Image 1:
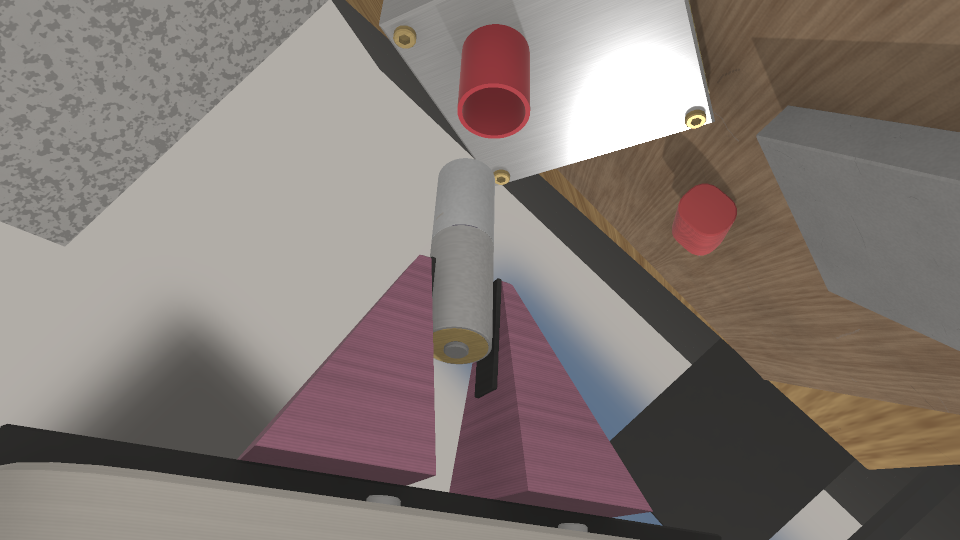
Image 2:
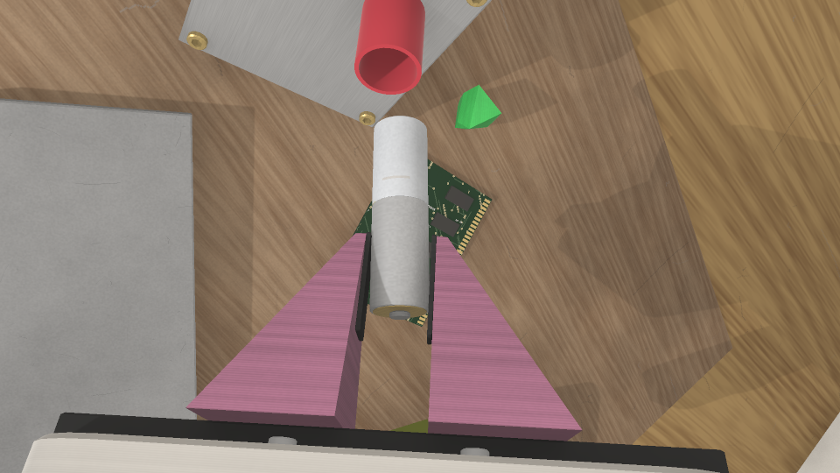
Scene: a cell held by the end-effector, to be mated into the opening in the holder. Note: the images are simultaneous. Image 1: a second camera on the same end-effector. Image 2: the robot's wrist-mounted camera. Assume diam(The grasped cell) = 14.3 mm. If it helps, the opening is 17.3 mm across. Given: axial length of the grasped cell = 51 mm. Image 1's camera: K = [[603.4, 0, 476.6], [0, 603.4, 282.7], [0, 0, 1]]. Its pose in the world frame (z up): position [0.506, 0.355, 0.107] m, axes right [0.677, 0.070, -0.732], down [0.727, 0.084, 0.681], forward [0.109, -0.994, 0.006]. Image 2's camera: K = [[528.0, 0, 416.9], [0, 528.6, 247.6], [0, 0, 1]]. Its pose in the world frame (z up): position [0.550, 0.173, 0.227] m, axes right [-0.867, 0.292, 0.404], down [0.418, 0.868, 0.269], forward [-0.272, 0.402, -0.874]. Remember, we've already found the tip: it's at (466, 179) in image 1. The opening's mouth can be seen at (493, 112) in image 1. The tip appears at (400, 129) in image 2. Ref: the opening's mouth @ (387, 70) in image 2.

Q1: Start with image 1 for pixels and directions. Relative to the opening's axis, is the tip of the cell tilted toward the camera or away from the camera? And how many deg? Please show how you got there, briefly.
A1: Tip at (466, 179)
50 mm back along its center line: (456, 347)
If it were straight, that would be at (455, 362)
The difference has a component of 13.5 px toward the camera
At about 2.01 px/mm, that's 13.5 / 2.01 = 6.7 mm
Its back end leans asin(6.7 / 50) = 8° that way, so its tip points away from the camera
Answer: 8° away
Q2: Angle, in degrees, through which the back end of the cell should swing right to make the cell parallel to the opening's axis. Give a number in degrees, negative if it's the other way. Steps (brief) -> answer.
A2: Tip at (466, 179)
50 mm back along its center line: (456, 347)
If it were straight, that would be at (455, 362)
The difference has a component of 1.0 px right
At about 4.88 px/mm, that's 1.0 / 4.88 = 0.2 mm
Its back end leans asin(0.2 / 50) = 0° that way
Answer: 0
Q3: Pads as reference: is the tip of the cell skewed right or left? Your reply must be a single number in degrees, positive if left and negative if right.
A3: -4
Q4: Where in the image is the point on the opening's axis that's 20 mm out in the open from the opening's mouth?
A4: (491, 168)
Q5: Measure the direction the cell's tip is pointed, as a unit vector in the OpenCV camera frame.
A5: [0.03, -0.78, 0.62]
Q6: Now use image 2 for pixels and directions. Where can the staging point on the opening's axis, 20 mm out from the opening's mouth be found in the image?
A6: (382, 124)
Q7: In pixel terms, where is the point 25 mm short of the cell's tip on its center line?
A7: (400, 215)
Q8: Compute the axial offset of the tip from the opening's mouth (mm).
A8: 24.0
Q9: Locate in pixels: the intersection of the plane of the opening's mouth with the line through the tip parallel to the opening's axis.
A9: (406, 63)
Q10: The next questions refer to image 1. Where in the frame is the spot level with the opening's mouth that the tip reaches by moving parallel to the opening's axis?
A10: (470, 111)
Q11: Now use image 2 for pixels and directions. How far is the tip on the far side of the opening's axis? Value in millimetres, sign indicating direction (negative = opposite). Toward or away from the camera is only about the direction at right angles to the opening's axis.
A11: -3.6
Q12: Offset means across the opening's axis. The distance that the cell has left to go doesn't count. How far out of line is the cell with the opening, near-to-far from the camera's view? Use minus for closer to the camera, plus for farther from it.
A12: -3.6 mm
